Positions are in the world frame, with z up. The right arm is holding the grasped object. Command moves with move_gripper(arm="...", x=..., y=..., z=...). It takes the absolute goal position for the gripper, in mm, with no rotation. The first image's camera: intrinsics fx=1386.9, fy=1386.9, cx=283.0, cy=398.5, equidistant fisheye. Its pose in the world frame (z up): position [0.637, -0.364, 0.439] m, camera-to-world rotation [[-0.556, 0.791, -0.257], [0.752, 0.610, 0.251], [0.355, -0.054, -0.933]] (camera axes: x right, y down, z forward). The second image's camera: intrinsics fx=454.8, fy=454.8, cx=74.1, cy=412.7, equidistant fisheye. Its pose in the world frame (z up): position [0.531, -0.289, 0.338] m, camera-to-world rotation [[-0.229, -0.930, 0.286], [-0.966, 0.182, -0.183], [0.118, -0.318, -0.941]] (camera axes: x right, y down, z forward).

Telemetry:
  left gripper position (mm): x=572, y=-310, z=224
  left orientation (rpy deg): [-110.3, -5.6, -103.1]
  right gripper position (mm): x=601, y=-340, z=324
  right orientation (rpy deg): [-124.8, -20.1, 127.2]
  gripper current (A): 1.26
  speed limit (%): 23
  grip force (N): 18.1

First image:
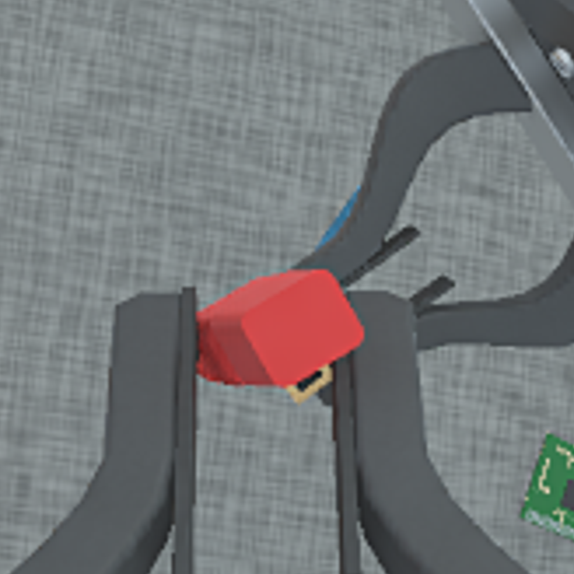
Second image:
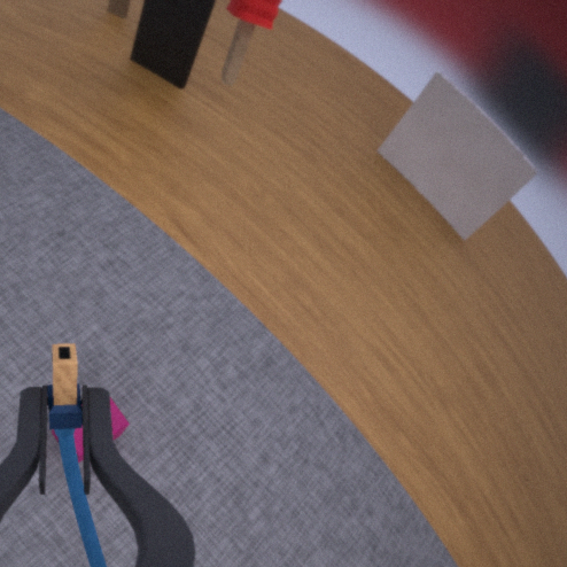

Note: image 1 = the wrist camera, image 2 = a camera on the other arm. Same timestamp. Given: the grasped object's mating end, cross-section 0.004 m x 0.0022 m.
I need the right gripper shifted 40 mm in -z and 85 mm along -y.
move_gripper(arm="right", x=601, y=-425, z=284)
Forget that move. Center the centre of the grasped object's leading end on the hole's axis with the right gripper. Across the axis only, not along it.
move_gripper(arm="right", x=606, y=-312, z=322)
